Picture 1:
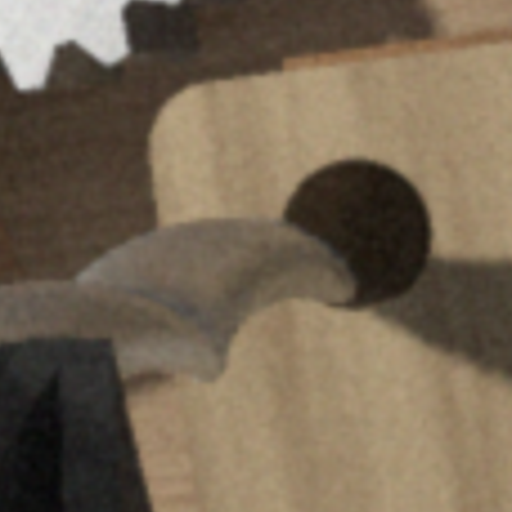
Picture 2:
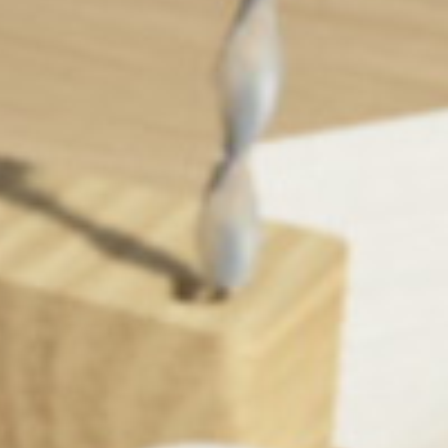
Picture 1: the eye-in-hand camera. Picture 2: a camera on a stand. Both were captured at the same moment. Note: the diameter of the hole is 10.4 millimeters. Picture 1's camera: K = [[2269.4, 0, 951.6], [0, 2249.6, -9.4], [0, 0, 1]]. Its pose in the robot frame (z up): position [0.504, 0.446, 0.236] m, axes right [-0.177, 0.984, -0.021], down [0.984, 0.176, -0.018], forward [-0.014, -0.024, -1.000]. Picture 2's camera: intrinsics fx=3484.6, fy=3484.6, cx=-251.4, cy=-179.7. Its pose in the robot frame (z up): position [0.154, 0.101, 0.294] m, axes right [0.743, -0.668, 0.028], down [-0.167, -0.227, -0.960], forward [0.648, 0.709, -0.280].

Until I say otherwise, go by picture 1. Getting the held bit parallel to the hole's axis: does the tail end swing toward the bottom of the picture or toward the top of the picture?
up

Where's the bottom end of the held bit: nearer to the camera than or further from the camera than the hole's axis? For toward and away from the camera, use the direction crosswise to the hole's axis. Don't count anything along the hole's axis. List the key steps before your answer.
Picture 1: leading end at [292, 259], hole at [355, 234]
Picture 2: leading end at [221, 277], hole at [195, 292]
Let g be the gap along the axis, d the offset away from picture 1's camera, and s the offset downward in picture 1
s ≈ 0.3 mm
In picture 1 it looks 4.3 mm out along the axis: 0.29 g + 0.96 d = 4.3
In picture 2 it looks 2.5 mm out along the axis: 0.92 g - 0.08 d + 0.39 s = 2.5
Solving: g = 2.9 mm, d = 3.6 mm
So: further

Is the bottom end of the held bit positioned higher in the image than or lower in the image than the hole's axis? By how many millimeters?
0.3 mm lower

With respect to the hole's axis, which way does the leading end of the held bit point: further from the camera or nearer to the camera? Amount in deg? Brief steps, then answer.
If it were straight, the held bit would be seen about 18° from end-on
It's seen about 21° from end-on
Its tail end leans 21 - 18 = 3° further from the camera, so its leading end points nearer to the camera
So: 3 degrees nearer

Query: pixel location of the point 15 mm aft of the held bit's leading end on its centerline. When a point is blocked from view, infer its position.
[206, 296]

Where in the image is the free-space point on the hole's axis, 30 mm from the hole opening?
[198, 284]

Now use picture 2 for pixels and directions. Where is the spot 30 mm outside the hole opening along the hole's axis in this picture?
[208, 102]

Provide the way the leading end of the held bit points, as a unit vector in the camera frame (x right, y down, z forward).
[-0.08, 0.96, 0.26]

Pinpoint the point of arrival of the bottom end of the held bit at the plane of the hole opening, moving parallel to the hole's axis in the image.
[219, 295]

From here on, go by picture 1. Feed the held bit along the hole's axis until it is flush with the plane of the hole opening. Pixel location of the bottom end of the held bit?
[305, 254]

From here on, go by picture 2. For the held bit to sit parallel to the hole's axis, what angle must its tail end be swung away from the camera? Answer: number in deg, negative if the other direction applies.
-2

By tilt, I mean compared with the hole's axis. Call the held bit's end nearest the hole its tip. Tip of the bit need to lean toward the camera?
No

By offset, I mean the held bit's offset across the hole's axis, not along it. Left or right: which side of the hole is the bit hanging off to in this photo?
right

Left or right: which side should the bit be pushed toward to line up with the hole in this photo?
left
